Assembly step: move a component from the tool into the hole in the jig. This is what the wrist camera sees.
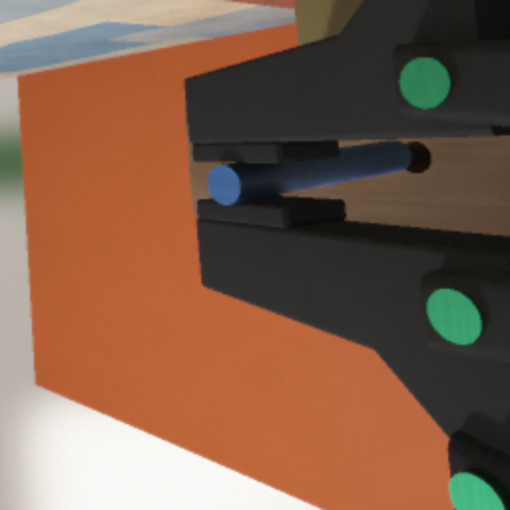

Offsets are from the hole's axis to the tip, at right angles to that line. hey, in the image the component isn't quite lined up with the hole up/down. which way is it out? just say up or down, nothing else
up
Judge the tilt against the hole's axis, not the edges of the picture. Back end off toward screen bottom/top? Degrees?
Toward screen bottom, 2°
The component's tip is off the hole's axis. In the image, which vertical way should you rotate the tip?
Down
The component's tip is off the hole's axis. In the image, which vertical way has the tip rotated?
Up
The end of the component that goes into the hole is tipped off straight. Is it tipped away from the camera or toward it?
away
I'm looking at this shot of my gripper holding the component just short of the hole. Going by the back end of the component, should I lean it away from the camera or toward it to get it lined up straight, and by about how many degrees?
Away from the camera, 4°
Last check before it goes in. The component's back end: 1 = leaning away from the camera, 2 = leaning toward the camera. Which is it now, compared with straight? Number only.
2
